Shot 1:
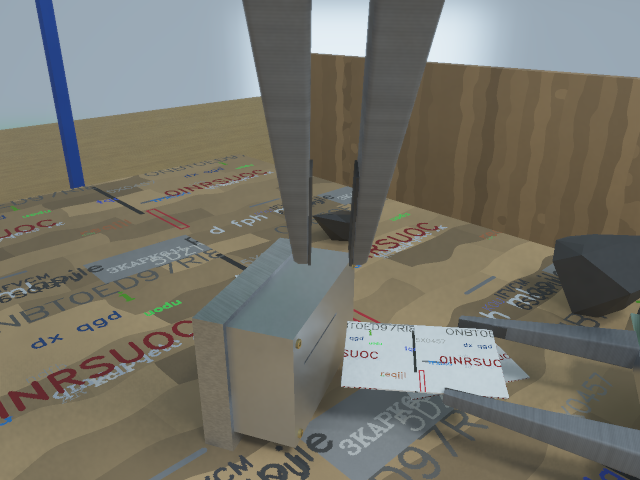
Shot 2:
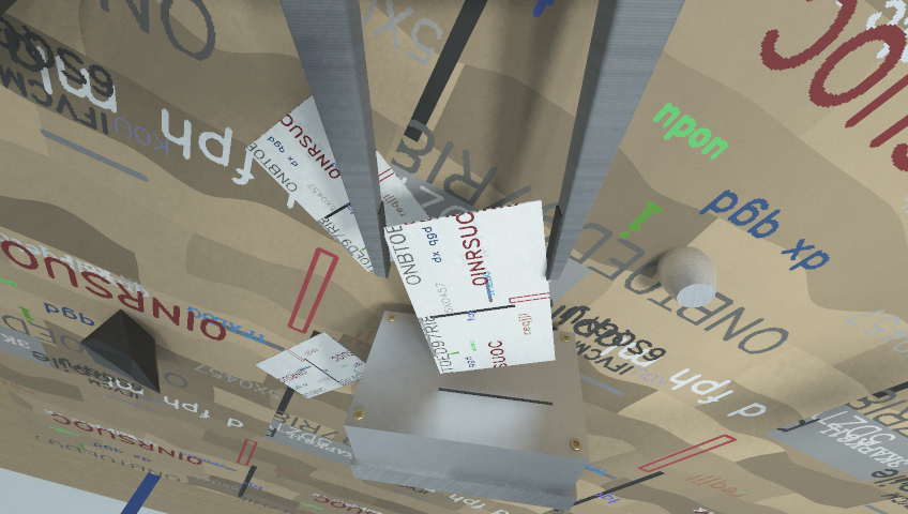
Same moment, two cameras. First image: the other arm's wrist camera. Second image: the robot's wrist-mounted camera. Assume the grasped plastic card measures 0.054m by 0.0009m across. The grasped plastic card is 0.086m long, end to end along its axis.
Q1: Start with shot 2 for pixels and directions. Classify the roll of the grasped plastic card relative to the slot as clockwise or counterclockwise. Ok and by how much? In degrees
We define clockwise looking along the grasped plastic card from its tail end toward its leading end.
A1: Counterclockwise, 7°
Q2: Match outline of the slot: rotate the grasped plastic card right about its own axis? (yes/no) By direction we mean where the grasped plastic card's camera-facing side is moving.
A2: No
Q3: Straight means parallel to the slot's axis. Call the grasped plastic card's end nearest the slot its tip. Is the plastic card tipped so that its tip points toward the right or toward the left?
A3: Its tip points toward the right.
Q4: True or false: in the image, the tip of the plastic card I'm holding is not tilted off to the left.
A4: True
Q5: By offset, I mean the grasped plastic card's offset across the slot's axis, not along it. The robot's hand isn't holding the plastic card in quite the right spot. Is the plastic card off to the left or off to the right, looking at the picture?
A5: It's off to the left.
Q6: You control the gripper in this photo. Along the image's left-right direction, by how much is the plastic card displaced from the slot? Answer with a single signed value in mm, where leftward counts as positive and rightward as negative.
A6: +1.3 mm
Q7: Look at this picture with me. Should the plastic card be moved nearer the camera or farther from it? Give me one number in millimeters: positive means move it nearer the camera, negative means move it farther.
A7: +7.4 mm
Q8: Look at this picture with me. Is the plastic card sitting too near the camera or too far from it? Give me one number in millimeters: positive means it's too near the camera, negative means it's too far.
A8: -7.4 mm
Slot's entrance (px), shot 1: [321, 336]
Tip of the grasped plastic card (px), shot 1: [344, 351]
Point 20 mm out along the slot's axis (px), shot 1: [355, 343]
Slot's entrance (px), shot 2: [494, 396]
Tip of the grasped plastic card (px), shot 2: [496, 366]
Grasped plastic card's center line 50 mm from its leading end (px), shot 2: [478, 291]
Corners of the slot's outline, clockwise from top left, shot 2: [440, 387], [550, 402], [551, 405], [439, 390]
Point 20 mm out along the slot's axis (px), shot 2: [498, 372]
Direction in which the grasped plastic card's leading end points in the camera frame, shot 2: [0.21, 0.75, 0.62]
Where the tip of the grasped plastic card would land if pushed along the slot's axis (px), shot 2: [494, 382]
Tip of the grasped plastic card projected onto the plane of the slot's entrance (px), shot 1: [321, 347]
